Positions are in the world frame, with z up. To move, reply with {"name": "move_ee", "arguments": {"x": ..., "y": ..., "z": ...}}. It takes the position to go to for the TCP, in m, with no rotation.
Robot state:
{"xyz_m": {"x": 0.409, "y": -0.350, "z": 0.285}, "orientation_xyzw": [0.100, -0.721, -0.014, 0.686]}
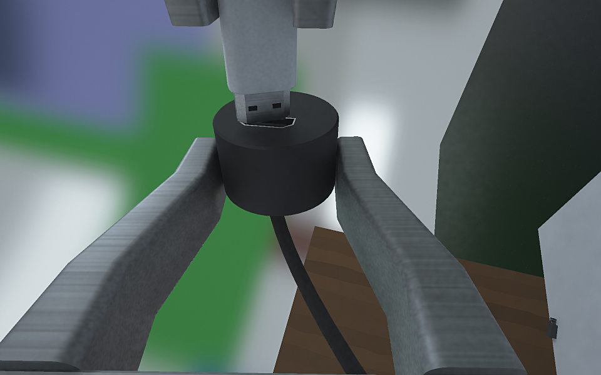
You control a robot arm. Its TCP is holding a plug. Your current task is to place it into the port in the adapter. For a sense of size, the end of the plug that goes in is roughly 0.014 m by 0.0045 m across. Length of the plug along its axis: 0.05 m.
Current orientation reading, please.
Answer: [0.100, -0.721, -0.014, 0.686]
